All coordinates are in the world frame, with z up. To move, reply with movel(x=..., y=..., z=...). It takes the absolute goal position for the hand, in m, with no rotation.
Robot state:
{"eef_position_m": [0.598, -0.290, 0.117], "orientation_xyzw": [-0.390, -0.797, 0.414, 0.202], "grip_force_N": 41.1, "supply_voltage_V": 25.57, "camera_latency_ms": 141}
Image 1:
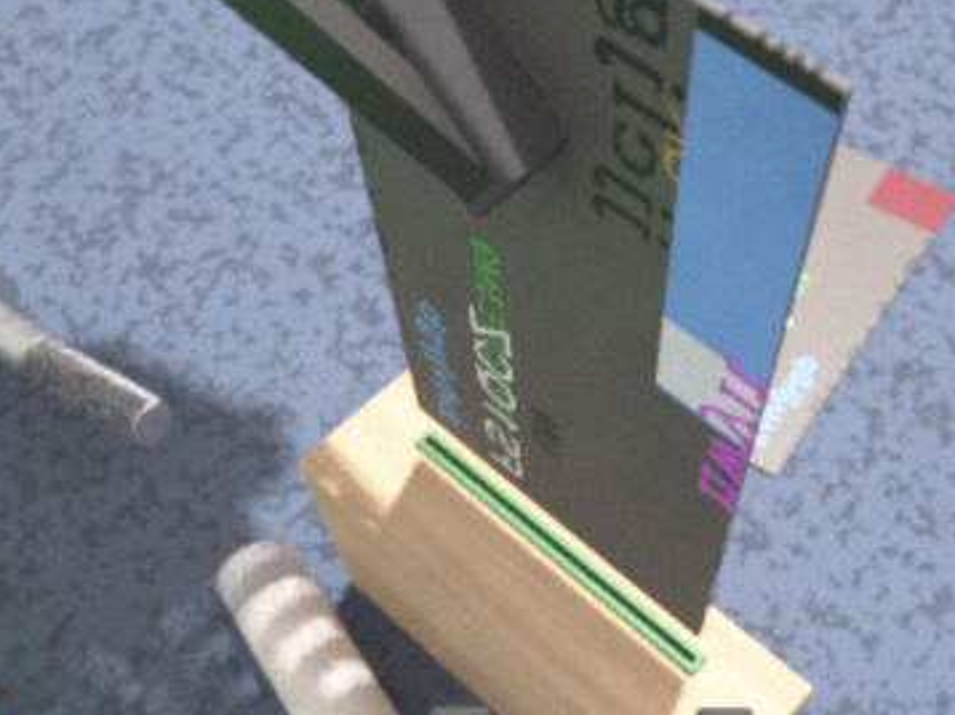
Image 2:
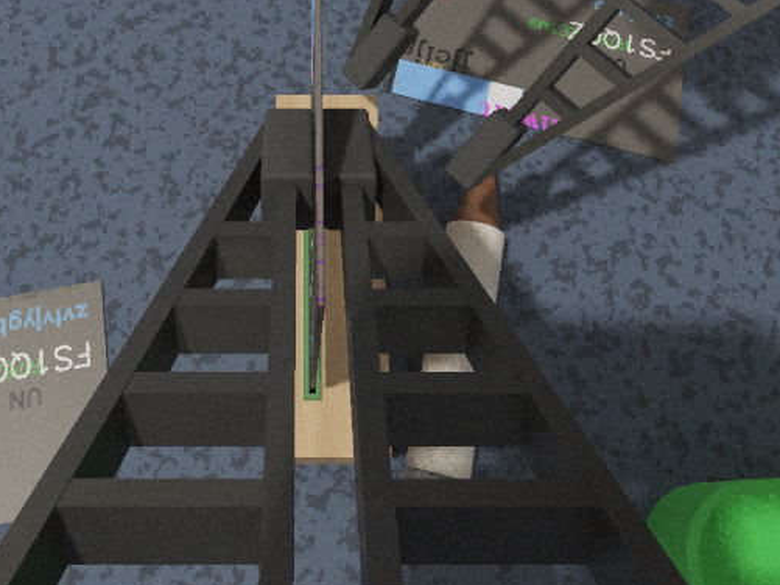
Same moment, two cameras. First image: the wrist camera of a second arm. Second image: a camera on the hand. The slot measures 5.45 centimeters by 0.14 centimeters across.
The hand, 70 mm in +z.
movel(x=0.598, y=-0.290, z=0.187)
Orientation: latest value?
[-0.390, -0.797, 0.414, 0.202]
